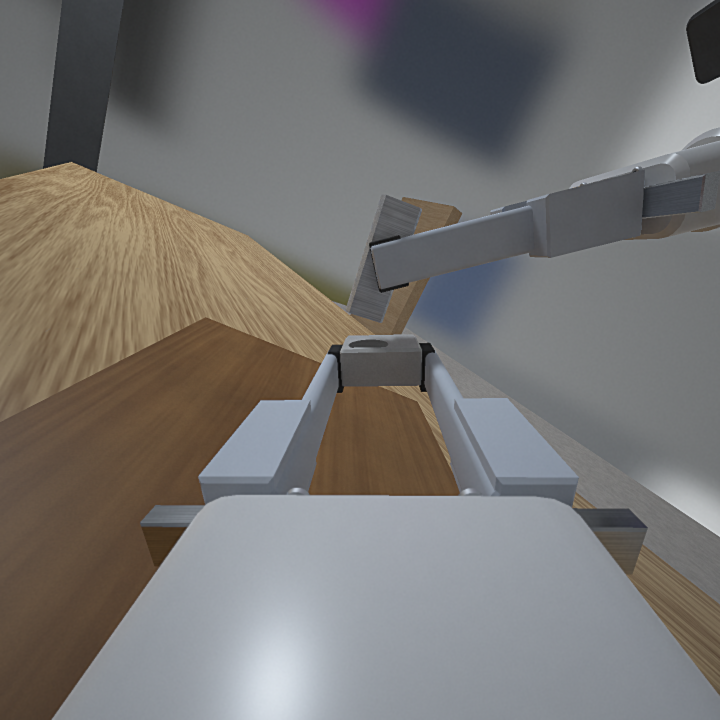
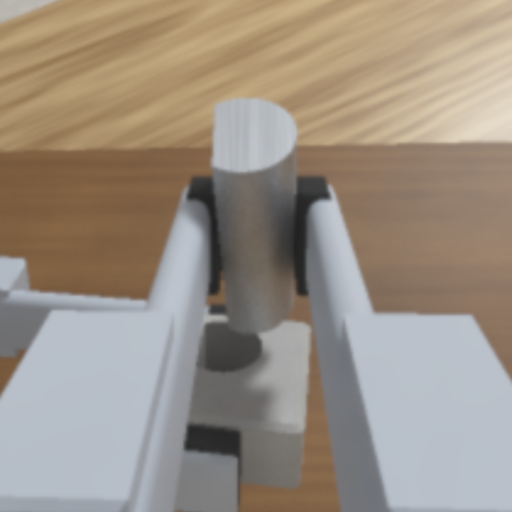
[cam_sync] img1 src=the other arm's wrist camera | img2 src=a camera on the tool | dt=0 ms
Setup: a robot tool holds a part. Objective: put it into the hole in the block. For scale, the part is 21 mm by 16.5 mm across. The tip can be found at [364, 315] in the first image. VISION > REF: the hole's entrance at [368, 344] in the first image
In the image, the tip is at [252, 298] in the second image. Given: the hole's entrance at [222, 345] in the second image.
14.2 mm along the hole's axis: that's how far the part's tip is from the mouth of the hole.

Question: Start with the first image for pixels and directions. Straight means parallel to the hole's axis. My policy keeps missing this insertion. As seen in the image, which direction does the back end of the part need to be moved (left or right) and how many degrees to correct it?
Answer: Left, 20 degrees
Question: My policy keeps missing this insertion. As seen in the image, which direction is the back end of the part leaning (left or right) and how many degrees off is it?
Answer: Right, 20 degrees
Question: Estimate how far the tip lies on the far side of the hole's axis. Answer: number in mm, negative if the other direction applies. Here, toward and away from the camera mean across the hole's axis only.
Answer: +7
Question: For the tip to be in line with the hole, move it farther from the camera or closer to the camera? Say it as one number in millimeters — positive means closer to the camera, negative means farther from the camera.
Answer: +7
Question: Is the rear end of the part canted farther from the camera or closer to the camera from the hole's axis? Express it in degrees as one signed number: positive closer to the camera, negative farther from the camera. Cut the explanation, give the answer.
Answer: +2
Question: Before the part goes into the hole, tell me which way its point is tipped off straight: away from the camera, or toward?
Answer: Away
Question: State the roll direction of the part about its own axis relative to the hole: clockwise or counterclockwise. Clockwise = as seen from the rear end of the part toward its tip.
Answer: counterclockwise
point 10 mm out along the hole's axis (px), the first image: [367, 325]
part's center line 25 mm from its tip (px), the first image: [379, 269]
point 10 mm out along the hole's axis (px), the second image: [222, 314]
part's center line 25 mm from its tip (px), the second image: [249, 236]
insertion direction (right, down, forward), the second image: [0.01, 0.85, 0.52]
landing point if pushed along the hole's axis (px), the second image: [250, 342]
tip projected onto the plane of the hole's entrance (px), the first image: [364, 341]
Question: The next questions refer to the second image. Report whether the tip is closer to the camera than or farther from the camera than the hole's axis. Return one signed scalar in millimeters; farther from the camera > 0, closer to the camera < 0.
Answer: +1
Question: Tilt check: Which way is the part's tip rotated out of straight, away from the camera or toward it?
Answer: The tip is rotated 20° away from the camera.
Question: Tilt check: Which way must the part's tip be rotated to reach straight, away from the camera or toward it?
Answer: The tip must be rotated 20° toward the camera.
